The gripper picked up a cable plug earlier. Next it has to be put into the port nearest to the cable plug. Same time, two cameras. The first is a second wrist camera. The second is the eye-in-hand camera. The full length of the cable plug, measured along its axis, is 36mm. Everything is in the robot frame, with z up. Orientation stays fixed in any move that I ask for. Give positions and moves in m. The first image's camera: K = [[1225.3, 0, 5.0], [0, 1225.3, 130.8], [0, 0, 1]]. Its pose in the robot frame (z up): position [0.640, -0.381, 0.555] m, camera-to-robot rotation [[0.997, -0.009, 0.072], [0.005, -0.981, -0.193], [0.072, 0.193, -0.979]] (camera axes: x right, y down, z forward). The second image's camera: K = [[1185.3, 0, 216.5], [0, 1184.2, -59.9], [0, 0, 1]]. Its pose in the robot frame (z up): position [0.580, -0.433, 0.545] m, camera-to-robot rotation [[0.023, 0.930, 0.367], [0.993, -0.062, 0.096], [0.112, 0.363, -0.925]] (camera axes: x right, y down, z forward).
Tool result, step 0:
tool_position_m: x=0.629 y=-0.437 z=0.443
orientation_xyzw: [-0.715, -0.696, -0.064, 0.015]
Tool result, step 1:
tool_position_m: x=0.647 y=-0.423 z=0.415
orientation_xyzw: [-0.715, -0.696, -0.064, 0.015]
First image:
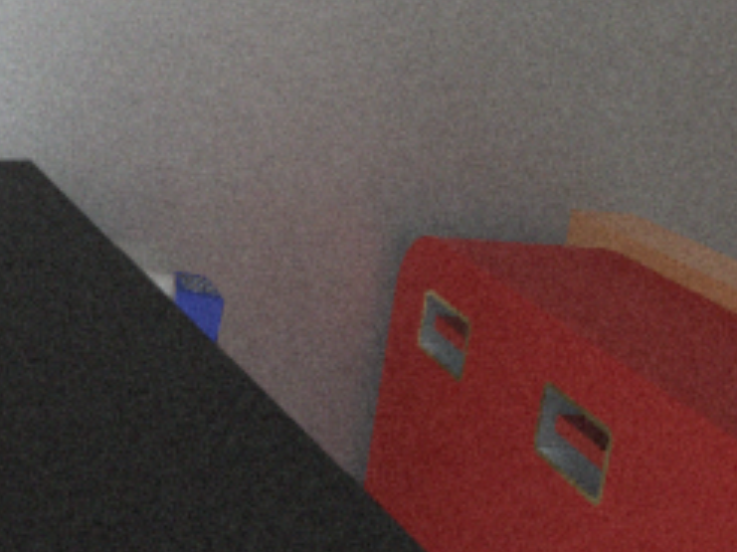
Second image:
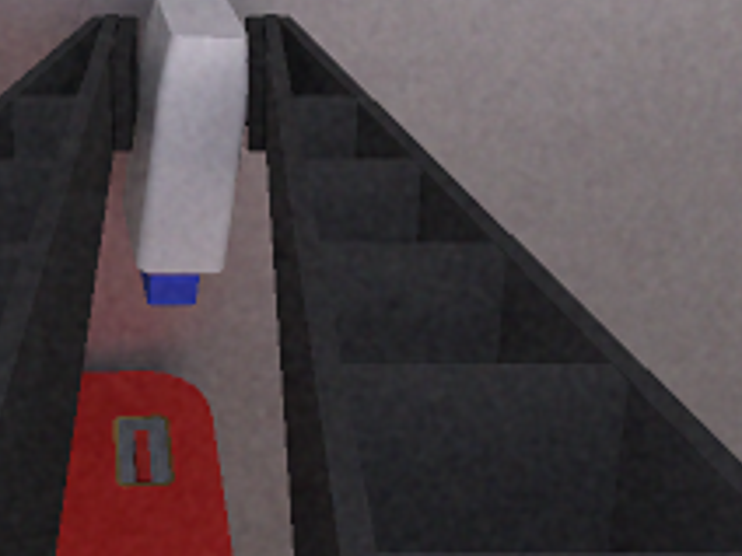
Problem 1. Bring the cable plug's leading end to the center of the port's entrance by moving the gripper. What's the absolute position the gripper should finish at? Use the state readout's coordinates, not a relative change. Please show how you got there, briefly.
Now at x=0.647 y=-0.423 z=0.415
Move by x=0.028 y=-0.004 z=-0.002
x: 0.647 + 0.028 = 0.675
y: -0.423 - 0.004 = -0.427
z: 0.415 - 0.002 = 0.413
Answer: x=0.675 y=-0.427 z=0.413
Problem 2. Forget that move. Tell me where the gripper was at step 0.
x=0.629 y=-0.437 z=0.443
